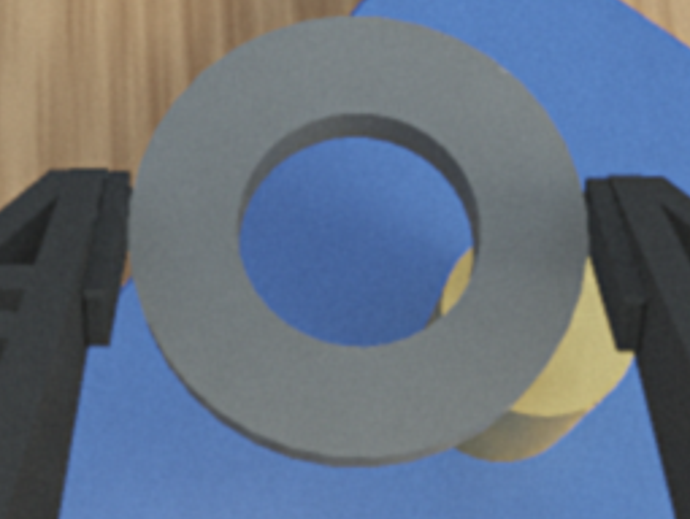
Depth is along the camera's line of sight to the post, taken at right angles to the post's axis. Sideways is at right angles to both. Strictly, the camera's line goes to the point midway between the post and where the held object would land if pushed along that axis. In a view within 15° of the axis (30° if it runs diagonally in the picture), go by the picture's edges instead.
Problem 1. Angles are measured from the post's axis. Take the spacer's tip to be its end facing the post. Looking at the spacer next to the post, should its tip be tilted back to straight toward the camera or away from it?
Its tip should be tilted back toward the camera.
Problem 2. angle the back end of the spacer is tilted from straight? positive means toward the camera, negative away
+3.2°
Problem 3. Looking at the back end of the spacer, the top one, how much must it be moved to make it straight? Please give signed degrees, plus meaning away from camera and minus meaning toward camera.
+3.2°
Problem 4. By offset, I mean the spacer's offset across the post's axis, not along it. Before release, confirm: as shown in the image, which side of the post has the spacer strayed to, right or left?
Left
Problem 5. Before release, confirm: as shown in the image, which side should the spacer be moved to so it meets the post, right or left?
Right
